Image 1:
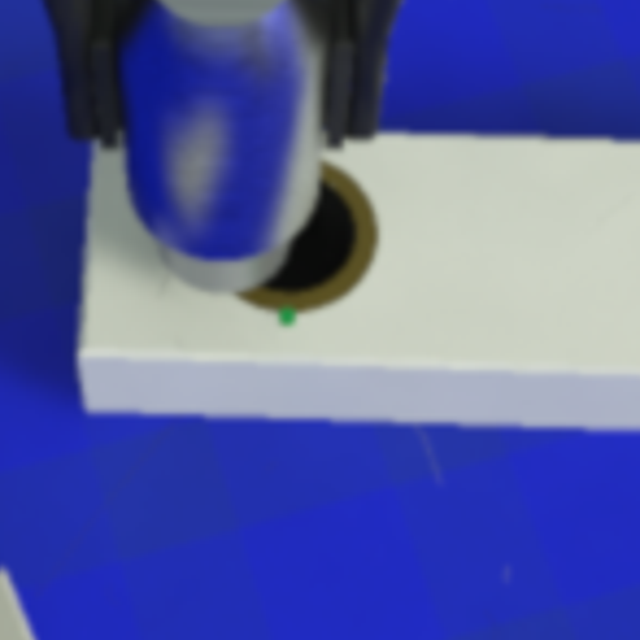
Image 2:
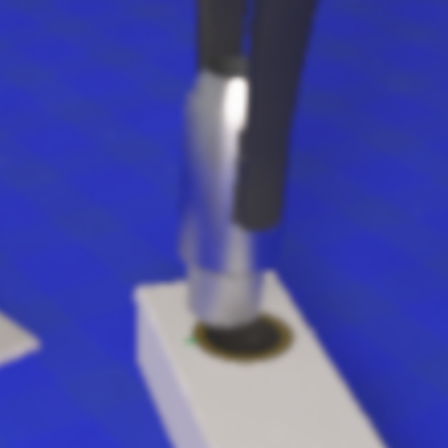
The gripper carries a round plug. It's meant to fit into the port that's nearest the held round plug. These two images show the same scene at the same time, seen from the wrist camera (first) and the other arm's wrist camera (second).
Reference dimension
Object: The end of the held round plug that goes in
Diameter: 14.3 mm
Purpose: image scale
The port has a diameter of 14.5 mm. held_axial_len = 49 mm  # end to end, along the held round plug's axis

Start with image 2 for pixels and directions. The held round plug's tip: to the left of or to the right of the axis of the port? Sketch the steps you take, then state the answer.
Tip at (222, 315), port at (242, 335)
Gap along the axis ≈ 0.3 mm
Pushed straight in, it lands at (222, 316)
Its miss has a component of 20.6 px left
Scale that way ≈ 5.4 px/mm
Offset = 20.6 / 5.4 = 3.8 mm
So: left

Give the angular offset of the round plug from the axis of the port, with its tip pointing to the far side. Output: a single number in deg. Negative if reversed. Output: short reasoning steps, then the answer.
If it were straight, the round plug would be seen about 59° from end-on
It's seen about 60° from end-on
Its top leans 60 - 59 = 1° to the far side, so its tip points to the near side
So: -1

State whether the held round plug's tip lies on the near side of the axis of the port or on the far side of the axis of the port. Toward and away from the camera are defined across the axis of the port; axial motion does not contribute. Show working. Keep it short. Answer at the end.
Image 2: tip at (222, 315), port at (242, 335)
Image 1: tip at (222, 243), port at (289, 231)
Let g be the gap along the axis, d the offset away from image 2's camera, and s the offset to the right in image 2
s ≈ -3.8 mm
In image 2 it looks 3.6 mm out along the axis: 0.85 g + 0.53 d = 3.6
In image 1 it looks -7.0 mm across the axis (right is positive): -0.97 d + 0.26 s = -7.0
Solving: g = 0.4 mm, d = 6.2 mm
So: far side

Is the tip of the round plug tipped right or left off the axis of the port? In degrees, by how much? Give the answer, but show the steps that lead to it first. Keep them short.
Tip at (222, 315)
30 mm back along its center line: (234, 169)
If it were straight, that would be at (226, 170)
The difference has a component of 7.5 px right
At about 5.59 px/mm, that's 7.5 / 5.59 = 1.3 mm
Its top leans asin(1.3 / 30) = 2° that way, so its tip points left
So: 2° left
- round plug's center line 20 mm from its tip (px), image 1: (222, 145)
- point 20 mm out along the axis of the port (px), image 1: (295, 141)
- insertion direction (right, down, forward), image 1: [0.00, 0.47, 0.88]
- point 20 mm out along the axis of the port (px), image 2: (245, 238)
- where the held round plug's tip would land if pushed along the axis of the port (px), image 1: (222, 244)

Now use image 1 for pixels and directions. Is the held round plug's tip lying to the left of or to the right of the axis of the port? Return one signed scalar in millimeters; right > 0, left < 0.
-7.1

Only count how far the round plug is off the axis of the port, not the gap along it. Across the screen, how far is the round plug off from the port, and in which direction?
7.1 mm to the left

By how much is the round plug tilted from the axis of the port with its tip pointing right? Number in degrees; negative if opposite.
0
